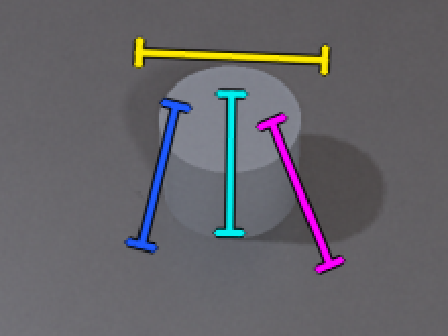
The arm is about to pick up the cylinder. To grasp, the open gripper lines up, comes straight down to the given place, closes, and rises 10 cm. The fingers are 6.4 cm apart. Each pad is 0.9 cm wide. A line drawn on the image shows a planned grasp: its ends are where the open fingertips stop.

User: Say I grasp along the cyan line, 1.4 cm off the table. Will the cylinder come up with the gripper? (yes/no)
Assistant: yes
